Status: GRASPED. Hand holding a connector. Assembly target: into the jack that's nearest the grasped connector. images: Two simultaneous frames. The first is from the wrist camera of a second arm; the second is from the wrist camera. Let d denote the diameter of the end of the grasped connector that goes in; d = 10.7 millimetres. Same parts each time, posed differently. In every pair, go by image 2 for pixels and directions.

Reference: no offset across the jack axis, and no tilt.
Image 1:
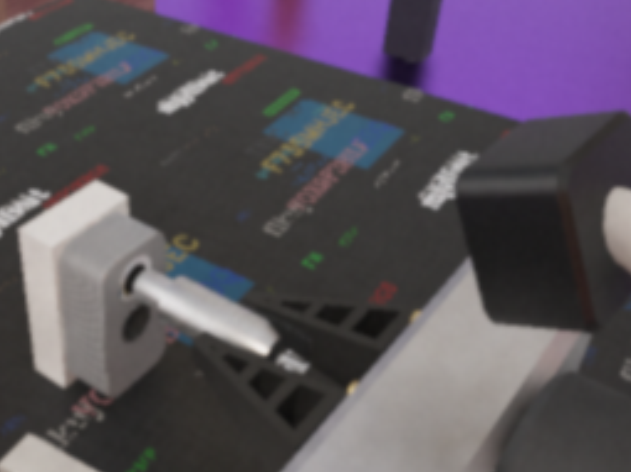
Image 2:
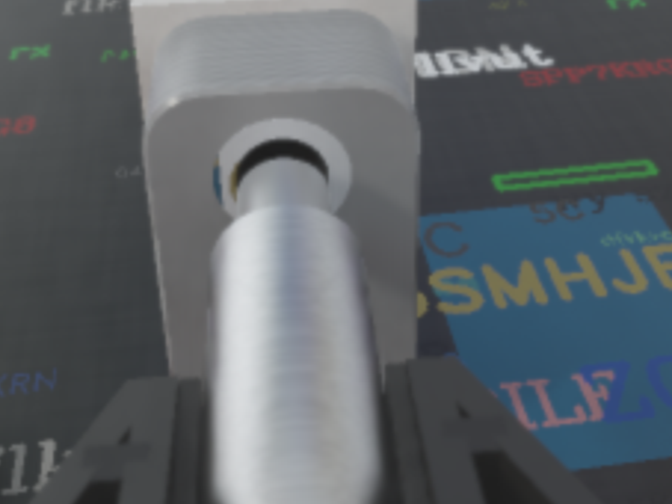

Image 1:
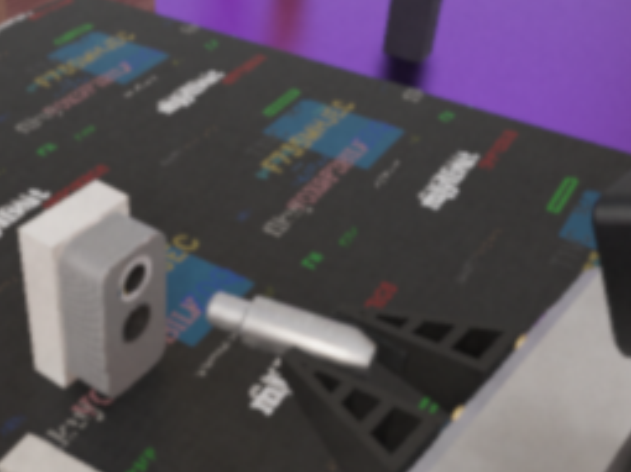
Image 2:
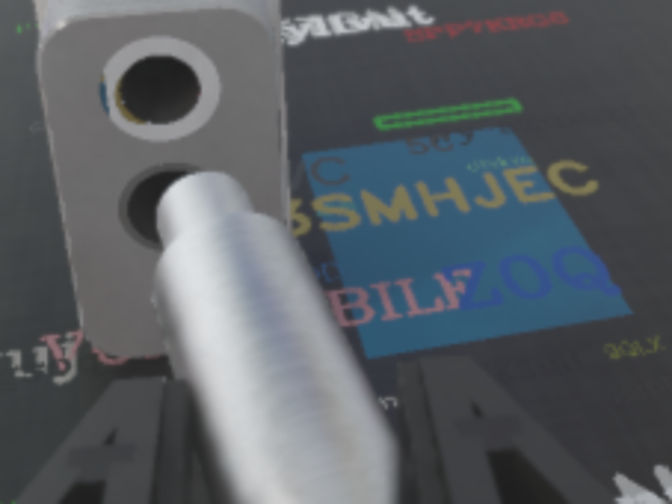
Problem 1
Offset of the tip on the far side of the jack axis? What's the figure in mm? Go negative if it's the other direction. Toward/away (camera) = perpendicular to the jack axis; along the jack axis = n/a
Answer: -0.6
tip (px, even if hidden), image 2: [199, 204]

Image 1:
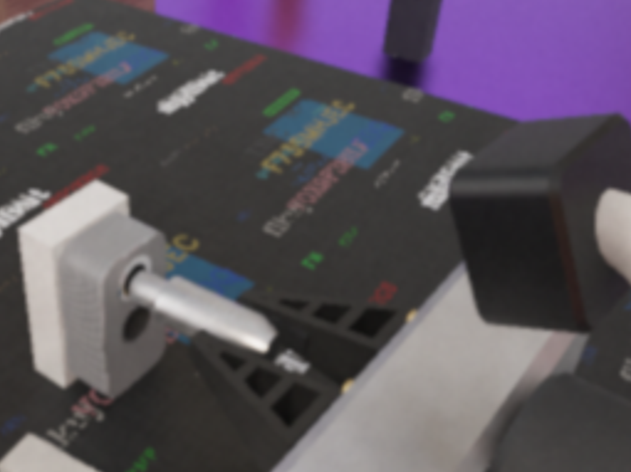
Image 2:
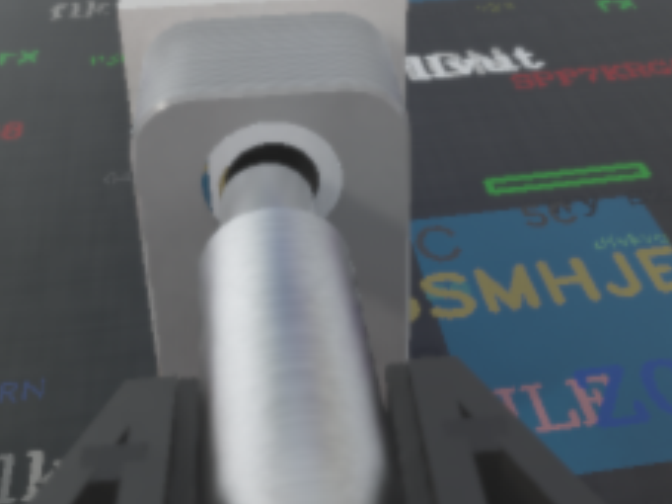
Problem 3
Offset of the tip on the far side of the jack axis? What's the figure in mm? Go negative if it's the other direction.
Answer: 1.1
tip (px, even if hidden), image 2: [265, 195]

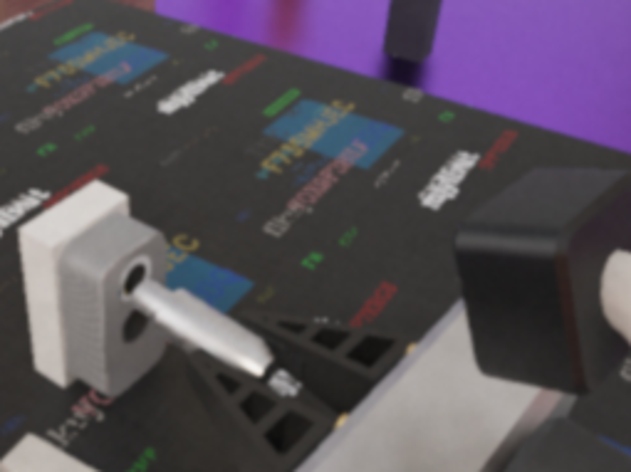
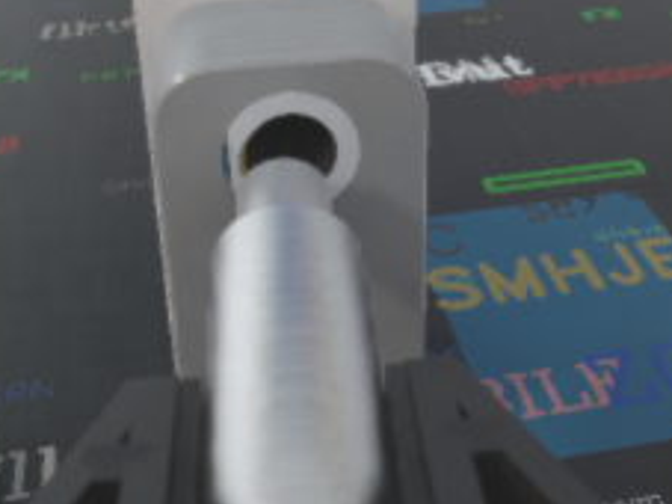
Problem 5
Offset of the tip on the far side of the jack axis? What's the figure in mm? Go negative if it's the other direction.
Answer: 2.6
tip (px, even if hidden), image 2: [282, 189]
